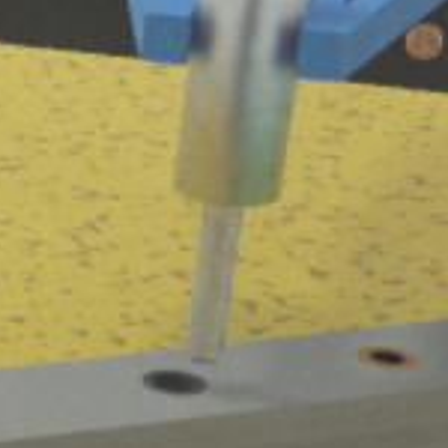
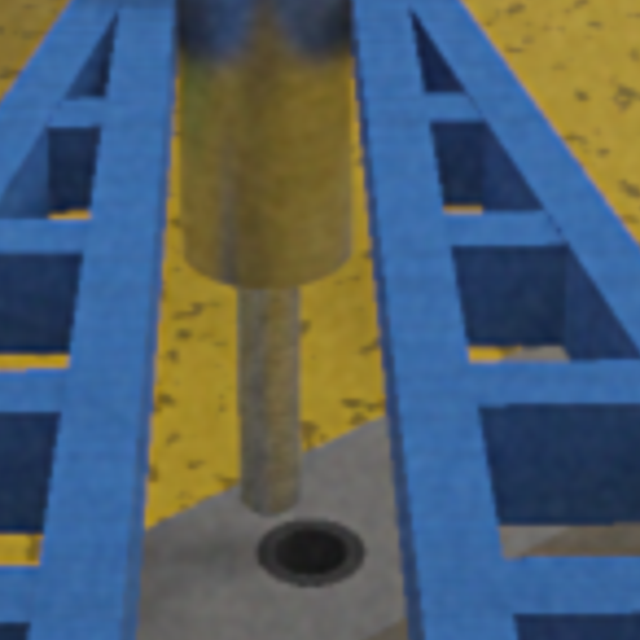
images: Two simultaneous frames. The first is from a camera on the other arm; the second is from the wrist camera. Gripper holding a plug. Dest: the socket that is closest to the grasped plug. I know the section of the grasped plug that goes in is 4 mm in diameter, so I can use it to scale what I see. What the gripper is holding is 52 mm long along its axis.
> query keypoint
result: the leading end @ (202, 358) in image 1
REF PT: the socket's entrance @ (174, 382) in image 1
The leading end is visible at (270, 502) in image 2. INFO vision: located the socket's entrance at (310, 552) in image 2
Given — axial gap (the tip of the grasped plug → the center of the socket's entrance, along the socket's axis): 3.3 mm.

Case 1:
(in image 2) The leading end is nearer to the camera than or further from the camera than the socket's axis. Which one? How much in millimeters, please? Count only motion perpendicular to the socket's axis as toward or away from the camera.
further, 0.5 mm
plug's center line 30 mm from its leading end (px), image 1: (242, 72)
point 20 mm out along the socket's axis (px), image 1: (199, 199)
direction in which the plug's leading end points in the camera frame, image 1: [-0.04, 0.89, 0.45]
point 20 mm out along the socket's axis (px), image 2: (308, 268)
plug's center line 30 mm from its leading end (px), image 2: (264, 65)
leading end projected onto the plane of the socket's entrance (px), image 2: (271, 548)
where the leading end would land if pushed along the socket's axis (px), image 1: (198, 387)
